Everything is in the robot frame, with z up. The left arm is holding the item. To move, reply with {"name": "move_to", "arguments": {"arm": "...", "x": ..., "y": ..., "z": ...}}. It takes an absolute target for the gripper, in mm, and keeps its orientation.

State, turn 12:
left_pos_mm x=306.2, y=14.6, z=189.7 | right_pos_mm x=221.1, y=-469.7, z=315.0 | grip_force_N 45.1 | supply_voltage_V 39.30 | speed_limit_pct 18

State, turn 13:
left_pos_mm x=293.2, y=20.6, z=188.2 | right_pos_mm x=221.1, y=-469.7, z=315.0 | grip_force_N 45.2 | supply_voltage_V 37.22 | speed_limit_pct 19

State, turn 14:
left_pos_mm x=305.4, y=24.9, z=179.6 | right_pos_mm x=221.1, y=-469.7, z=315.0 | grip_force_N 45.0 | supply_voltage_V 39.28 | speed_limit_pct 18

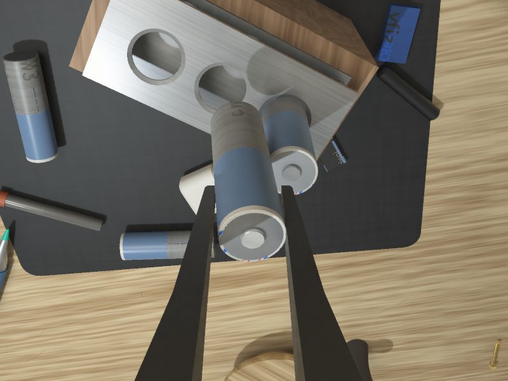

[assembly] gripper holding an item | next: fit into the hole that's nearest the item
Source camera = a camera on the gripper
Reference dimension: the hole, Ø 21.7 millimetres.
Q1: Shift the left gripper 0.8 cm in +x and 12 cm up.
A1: {"name": "move_to", "arguments": {"arm": "left", "x": 313.4, "y": 24.9, "z": 299.6}}
